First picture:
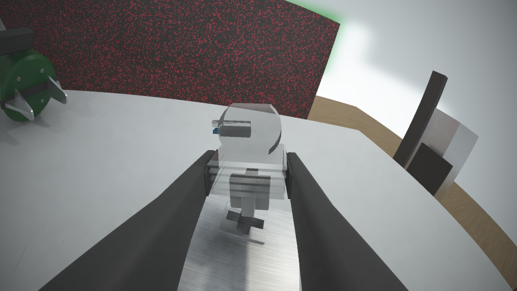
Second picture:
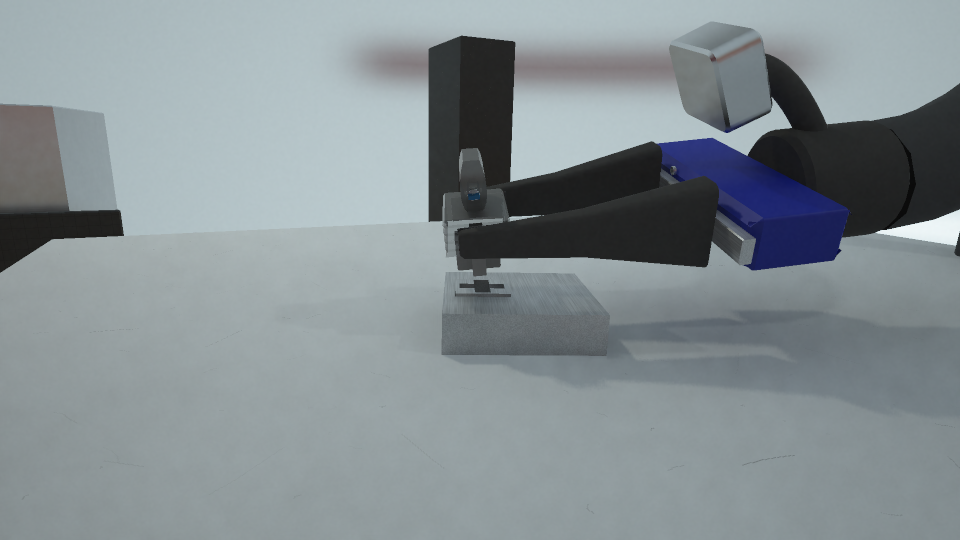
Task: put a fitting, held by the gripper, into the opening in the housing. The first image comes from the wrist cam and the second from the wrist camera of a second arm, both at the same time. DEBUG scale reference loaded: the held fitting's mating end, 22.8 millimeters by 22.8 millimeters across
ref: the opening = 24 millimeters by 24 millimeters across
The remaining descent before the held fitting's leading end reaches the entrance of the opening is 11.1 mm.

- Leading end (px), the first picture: [250, 205]
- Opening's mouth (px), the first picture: [245, 219]
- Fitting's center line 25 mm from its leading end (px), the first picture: [250, 169]
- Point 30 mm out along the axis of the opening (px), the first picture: [257, 183]
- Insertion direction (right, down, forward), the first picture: [-0.26, 0.85, 0.46]
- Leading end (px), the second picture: [479, 265]
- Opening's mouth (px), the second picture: [481, 285]
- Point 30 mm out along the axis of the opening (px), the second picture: [483, 230]
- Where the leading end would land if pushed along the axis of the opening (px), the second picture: [478, 285]
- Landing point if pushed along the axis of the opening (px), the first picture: [246, 217]
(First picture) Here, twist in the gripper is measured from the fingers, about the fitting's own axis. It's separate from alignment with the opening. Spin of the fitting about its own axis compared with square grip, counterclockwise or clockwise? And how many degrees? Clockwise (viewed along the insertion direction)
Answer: 4° clockwise
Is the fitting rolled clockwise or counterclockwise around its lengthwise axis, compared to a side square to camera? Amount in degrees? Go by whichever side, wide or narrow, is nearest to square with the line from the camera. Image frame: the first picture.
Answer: 7° clockwise
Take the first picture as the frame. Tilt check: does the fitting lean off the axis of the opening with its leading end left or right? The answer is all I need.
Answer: Right
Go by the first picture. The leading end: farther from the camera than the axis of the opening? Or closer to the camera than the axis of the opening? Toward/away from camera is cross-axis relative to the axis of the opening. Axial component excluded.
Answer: Farther
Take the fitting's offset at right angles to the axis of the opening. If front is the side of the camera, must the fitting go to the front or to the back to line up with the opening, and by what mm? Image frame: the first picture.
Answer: To the front, 2 mm.
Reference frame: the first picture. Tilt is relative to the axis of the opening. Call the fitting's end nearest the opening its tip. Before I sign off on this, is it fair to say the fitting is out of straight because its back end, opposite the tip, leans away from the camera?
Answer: Yes
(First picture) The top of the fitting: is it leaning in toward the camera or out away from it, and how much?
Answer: Out away from the camera, 5 degrees
